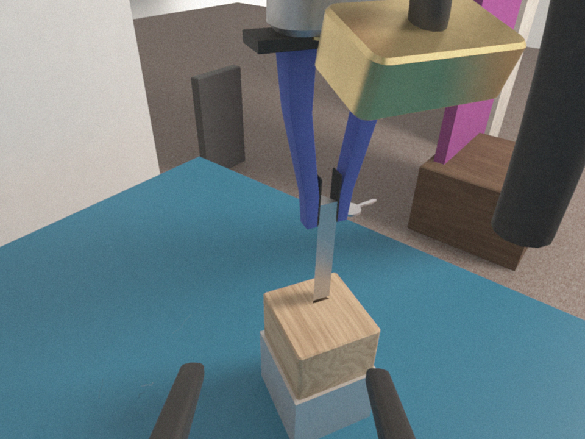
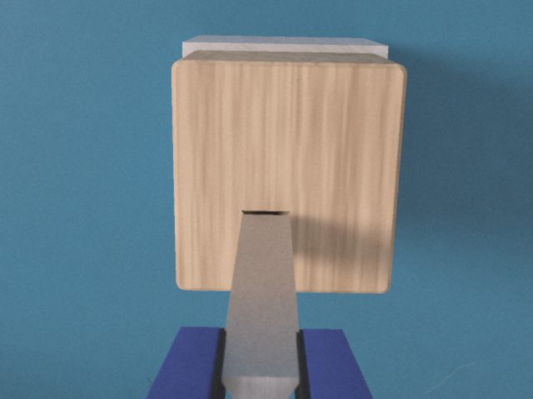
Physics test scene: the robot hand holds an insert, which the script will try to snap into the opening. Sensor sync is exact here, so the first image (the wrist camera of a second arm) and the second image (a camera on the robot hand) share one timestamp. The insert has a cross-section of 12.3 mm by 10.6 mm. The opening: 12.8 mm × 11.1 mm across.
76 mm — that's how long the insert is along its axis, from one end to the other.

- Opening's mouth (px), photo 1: (318,297)
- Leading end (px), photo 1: (318,294)
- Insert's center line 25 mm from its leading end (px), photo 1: (321,266)
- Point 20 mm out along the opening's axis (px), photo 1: (320,275)
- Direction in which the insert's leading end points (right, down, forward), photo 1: [-0.02, 0.83, 0.56]
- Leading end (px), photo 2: (265,227)
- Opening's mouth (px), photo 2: (265,224)
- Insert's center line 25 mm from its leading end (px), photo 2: (264,265)
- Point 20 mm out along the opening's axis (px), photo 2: (265,251)
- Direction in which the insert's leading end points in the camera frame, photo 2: [0.01, -0.29, 0.96]
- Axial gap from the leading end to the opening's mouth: 2.5 mm
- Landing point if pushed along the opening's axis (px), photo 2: (265,224)
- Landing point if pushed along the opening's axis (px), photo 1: (318,297)

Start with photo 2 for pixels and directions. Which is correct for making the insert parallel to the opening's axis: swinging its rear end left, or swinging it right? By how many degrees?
1° right
